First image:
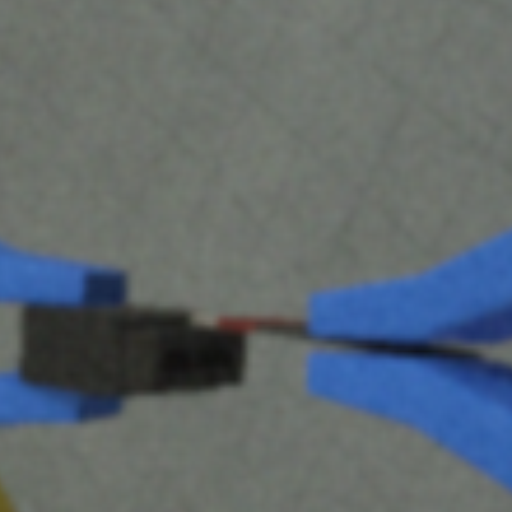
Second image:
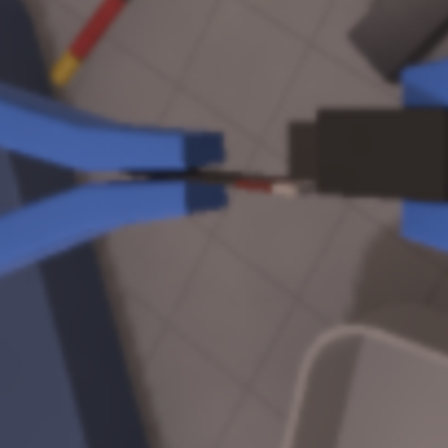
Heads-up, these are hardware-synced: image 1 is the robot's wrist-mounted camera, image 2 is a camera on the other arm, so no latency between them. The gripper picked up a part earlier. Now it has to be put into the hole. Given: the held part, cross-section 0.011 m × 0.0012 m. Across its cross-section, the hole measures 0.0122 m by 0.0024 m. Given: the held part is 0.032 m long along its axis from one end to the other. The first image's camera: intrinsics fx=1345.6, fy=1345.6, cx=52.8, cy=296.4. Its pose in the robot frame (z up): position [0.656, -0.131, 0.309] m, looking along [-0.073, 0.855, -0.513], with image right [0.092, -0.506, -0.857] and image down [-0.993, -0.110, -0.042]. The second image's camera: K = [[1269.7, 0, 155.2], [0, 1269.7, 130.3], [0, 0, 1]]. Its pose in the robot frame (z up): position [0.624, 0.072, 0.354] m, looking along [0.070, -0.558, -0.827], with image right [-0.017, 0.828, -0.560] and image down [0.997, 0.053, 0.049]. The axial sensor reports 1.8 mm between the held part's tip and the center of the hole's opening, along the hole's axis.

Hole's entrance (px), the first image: (201, 359)
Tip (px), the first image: (223, 317)
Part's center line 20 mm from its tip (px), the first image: (356, 339)
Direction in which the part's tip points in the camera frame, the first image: [-0.65, -0.11, 0.76]
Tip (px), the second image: (322, 188)
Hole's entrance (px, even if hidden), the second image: (326, 148)
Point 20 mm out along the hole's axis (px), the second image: (208, 145)
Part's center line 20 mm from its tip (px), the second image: (206, 175)
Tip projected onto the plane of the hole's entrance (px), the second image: (333, 189)
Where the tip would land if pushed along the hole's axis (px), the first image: (212, 316)
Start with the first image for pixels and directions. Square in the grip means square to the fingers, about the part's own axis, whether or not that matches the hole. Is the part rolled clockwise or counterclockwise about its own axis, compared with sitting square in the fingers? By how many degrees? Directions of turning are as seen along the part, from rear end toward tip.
0 deg
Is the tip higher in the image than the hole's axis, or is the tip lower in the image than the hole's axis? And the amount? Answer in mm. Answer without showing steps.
Higher, 5.4 mm
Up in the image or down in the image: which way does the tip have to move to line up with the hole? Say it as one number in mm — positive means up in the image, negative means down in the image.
-5.4
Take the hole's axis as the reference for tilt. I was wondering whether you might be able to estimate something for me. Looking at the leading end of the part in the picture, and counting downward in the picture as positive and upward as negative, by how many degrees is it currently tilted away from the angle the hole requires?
-3°
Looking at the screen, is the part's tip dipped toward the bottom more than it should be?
No
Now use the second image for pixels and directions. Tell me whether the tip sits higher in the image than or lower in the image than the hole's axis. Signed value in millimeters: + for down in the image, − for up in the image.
5.1
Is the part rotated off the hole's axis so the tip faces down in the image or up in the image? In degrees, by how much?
Down, 3 deg
